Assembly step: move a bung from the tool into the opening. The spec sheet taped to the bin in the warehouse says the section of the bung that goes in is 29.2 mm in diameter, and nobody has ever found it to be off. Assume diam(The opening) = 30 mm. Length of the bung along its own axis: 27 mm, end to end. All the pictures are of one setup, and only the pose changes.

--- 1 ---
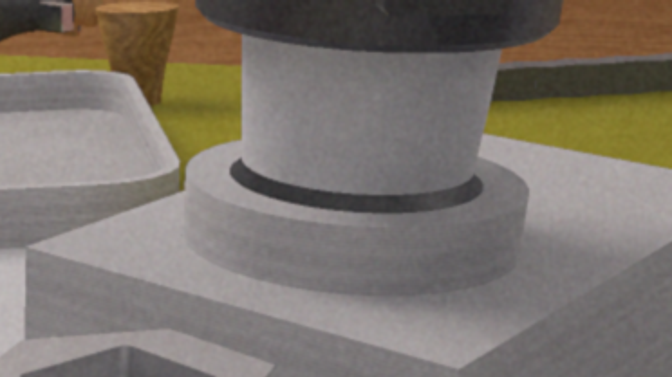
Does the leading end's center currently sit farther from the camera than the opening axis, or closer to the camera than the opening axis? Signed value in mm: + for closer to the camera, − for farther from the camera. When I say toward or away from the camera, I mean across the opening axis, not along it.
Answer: 0.0
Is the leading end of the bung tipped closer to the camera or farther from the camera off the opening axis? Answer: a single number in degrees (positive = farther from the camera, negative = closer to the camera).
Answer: 0
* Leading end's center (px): (356, 162)

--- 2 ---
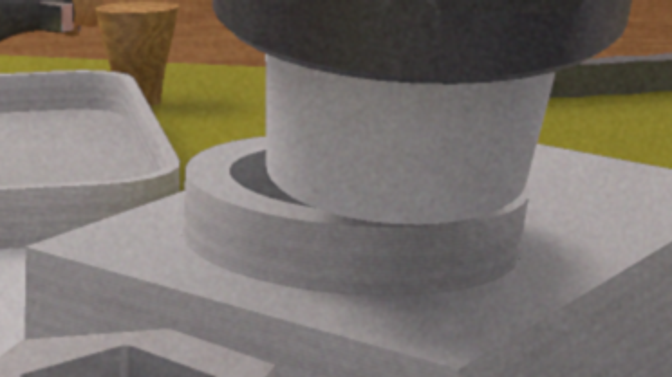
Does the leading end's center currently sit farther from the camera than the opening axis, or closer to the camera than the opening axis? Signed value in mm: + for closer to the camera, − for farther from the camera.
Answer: 19.2
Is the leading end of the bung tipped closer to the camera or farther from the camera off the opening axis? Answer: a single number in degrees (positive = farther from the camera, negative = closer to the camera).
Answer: 8
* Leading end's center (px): (394, 168)
